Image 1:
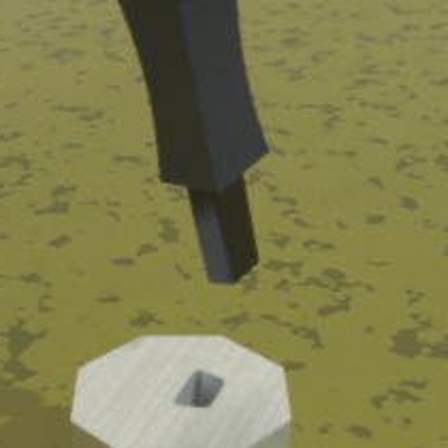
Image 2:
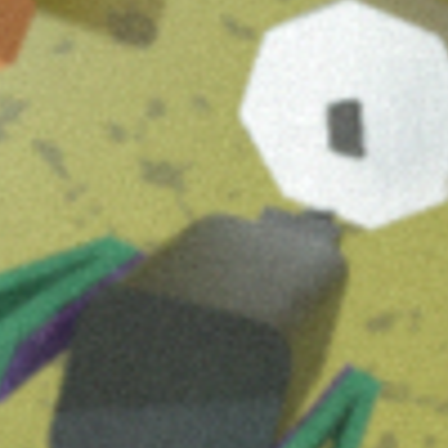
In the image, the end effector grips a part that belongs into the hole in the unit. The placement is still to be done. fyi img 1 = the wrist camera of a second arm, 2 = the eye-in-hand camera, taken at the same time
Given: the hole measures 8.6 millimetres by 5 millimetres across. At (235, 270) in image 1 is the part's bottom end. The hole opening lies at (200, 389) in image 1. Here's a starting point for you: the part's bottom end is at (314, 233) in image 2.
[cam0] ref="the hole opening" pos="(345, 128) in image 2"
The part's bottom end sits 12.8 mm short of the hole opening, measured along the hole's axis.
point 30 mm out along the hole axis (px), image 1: (202, 171)
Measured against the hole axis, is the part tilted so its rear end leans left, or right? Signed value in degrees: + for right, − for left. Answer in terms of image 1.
-12
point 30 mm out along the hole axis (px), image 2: (262, 196)
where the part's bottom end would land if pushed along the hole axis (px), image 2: (346, 202)
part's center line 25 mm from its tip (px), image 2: (277, 276)
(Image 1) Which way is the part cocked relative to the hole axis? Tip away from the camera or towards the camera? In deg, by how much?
4° away
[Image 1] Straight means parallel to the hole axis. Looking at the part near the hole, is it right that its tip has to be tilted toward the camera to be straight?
Yes
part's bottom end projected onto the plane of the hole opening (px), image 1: (232, 352)
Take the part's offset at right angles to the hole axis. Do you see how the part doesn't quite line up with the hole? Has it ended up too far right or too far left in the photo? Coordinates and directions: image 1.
It's ended up too far right.
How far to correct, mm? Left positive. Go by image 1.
4.3 mm
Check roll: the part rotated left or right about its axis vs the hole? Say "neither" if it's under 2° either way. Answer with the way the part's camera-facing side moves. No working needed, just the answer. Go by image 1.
left
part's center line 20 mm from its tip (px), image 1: (205, 125)
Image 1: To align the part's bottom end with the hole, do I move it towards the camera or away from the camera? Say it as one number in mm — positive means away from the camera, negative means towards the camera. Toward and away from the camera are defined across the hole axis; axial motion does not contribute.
-9.3
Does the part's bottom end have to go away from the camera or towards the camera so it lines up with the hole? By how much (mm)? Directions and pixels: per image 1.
9.3 mm towards
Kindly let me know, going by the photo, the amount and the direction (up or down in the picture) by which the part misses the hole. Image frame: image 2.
Down, 10.2 mm
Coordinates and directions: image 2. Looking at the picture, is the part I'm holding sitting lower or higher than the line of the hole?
lower
